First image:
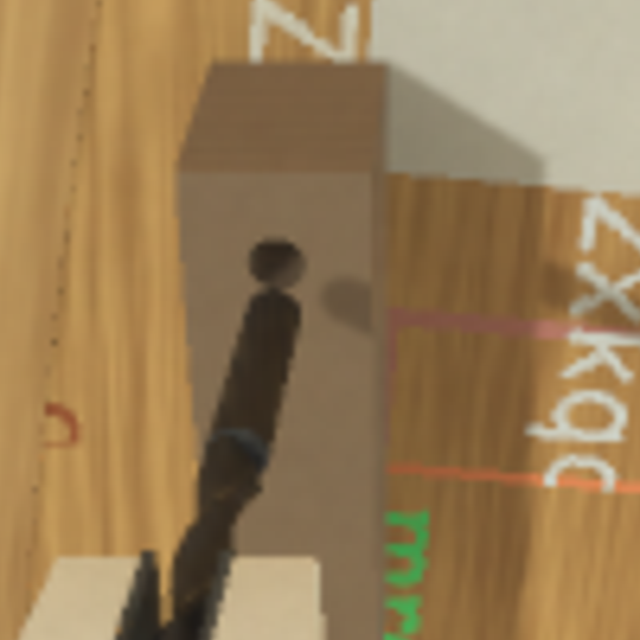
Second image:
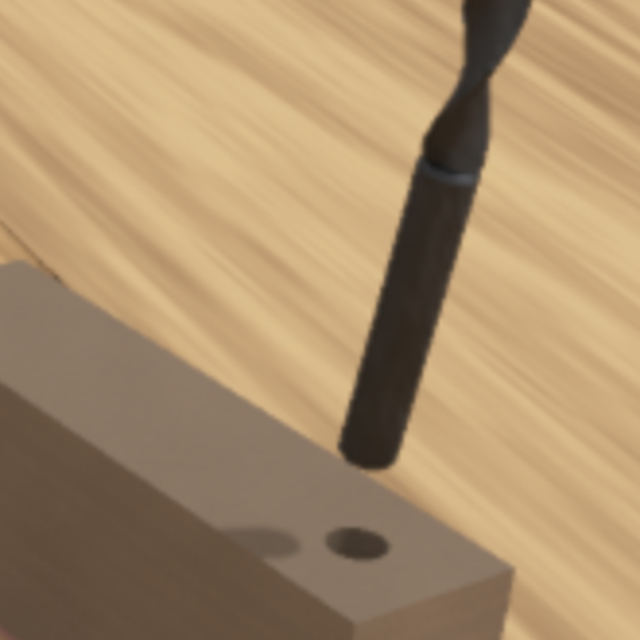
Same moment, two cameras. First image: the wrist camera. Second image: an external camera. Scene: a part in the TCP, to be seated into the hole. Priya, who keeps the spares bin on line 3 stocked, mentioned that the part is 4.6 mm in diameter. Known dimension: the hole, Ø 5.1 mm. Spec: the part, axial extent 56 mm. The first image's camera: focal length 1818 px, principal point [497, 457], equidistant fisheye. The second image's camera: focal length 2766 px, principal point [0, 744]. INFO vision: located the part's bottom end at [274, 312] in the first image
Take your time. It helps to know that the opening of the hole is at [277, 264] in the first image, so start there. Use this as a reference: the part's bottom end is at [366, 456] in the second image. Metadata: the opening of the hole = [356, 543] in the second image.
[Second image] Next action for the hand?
Swing the part's tail end 5.9 degrees to the left and 5.2 degrees further from the camera, pivoting on its leading end. Then push it straight in.
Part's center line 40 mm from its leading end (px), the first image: [206, 575]
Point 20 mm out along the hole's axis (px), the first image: [251, 398]
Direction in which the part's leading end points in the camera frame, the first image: [0.00, -0.48, 0.88]
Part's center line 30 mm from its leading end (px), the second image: [469, 96]
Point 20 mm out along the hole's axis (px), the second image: [395, 305]
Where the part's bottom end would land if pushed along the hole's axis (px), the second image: [351, 545]
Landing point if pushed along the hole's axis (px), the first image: [283, 264]

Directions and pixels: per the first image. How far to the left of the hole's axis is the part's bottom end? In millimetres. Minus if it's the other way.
-0.5

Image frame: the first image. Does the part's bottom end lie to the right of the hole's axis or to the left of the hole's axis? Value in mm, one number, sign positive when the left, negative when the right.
-0.5
